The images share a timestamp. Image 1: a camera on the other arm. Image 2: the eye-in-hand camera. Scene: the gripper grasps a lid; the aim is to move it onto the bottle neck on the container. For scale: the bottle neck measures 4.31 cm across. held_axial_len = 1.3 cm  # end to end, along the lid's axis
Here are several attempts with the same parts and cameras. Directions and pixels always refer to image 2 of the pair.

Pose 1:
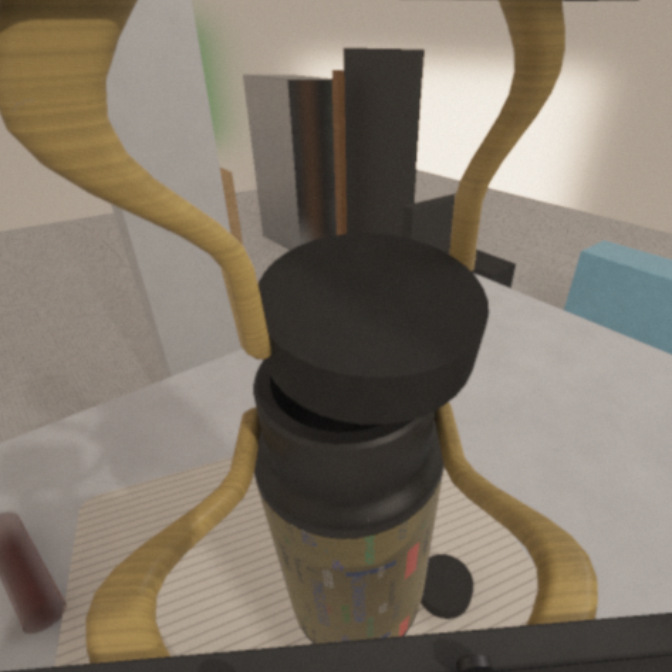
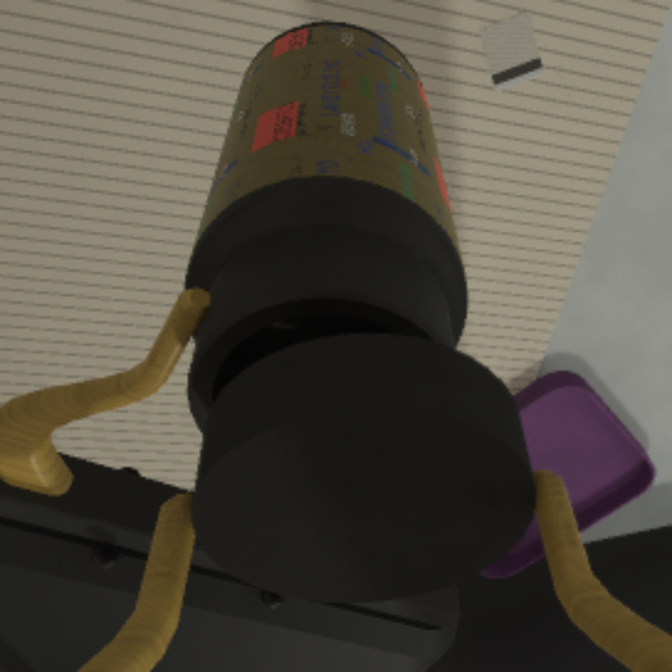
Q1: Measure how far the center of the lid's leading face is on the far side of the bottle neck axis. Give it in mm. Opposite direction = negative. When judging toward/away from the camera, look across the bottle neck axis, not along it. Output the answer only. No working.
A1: 1.0
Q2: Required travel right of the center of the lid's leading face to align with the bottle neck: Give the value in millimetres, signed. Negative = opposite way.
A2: -6.0
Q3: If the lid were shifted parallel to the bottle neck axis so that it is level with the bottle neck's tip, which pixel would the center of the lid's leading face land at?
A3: (365, 406)

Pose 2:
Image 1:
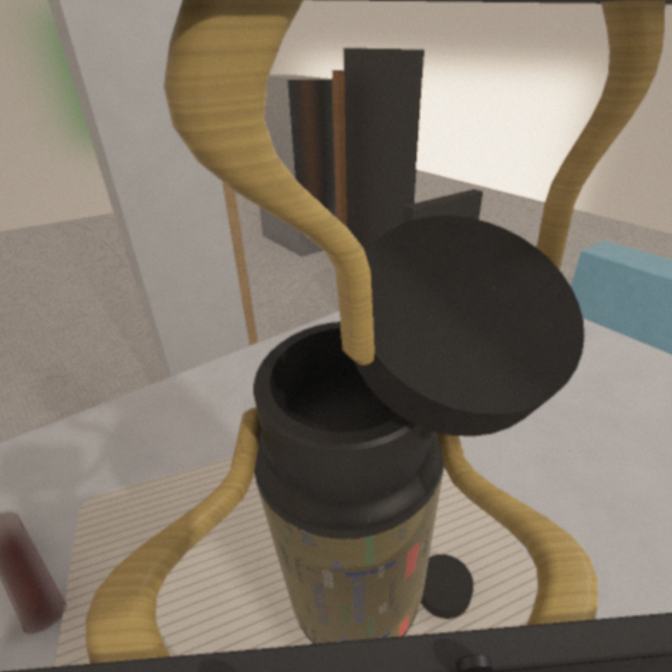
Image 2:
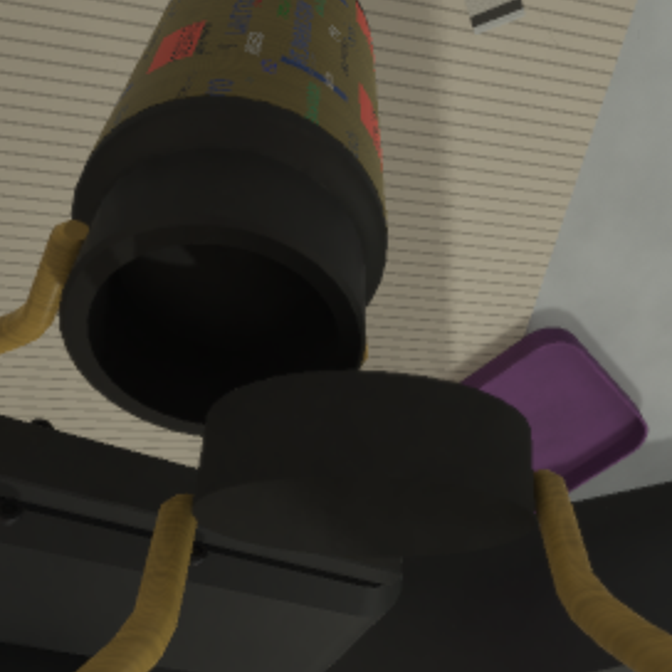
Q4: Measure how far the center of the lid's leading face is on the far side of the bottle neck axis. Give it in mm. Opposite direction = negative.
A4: 8.1
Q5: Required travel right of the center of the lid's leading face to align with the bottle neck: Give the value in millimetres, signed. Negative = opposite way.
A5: -23.1
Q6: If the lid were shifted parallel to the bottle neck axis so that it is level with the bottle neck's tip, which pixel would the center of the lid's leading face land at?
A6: (370, 391)

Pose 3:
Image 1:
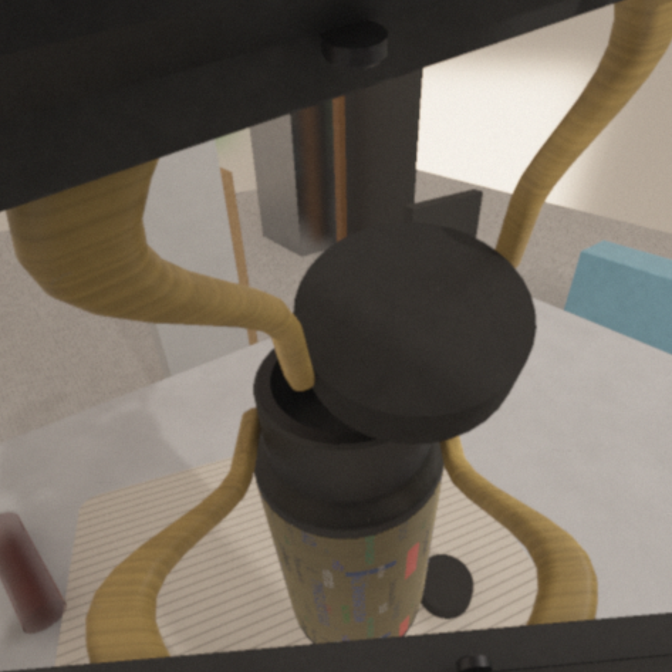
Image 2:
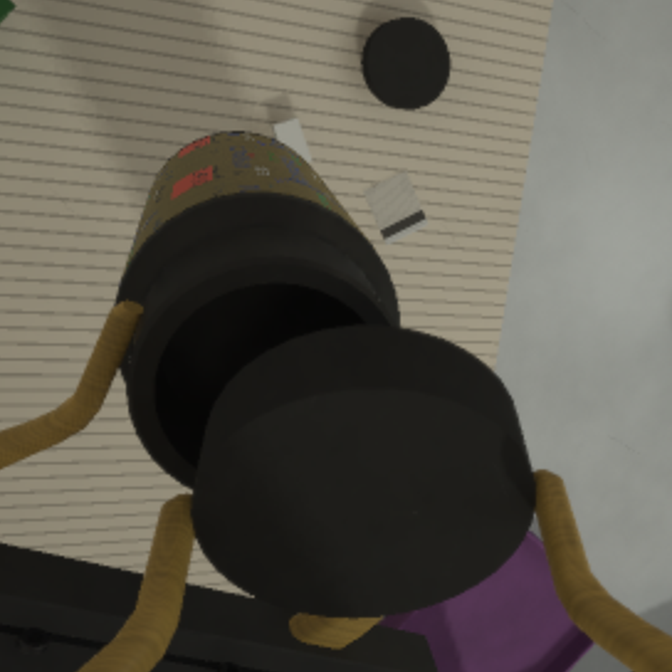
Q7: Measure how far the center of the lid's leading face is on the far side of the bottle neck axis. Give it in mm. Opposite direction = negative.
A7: 9.7
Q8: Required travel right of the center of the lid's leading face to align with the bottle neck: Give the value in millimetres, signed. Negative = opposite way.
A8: -10.8
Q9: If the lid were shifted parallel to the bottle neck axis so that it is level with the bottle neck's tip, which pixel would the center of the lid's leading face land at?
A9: (356, 422)
